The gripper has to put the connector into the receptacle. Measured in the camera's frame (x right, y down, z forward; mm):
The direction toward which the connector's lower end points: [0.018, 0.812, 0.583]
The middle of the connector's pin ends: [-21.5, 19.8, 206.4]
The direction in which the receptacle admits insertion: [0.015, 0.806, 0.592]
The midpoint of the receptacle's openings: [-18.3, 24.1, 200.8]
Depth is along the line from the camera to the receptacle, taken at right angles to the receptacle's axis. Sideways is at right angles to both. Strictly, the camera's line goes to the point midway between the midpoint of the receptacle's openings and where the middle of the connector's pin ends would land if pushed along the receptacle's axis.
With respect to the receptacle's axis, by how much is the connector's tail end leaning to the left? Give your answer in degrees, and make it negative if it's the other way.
0

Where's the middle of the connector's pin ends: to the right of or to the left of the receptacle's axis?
left

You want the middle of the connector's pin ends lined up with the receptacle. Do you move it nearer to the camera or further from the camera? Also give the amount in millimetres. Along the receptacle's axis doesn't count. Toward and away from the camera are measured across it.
nearer, 7.4 mm

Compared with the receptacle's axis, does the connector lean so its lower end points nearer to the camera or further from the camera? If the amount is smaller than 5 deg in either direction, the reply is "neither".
neither
